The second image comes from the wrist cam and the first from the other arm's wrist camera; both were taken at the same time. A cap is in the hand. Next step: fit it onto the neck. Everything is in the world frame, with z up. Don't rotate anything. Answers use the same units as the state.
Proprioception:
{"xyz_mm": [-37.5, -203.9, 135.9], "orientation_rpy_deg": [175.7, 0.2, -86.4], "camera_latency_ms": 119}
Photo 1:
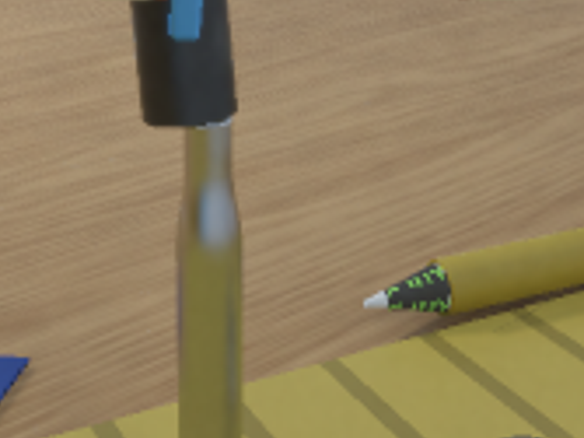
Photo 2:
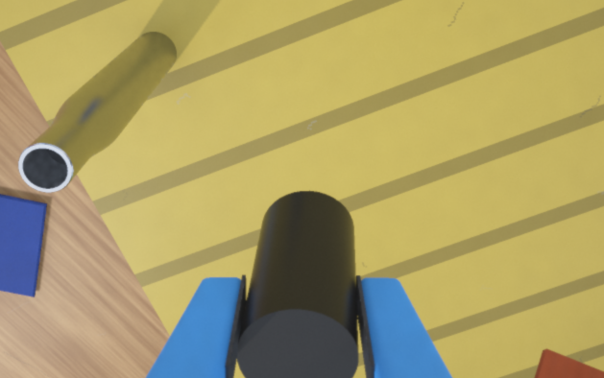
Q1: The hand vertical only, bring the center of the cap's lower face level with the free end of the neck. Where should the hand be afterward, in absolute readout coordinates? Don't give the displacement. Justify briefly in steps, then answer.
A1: Now at [-37.5, -203.9, 135.9]
Move by [0.0, 0.0, -18.3]
x: -37.5 + 0.0 = -37.5
y: -203.9 + 0.0 = -203.9
z: 135.9 - 18.3 = 117.6
Final answer: [-37.5, -203.9, 117.6]

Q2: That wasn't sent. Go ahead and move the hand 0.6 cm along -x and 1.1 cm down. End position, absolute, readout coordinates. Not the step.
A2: [-43.5, -203.9, 124.9]
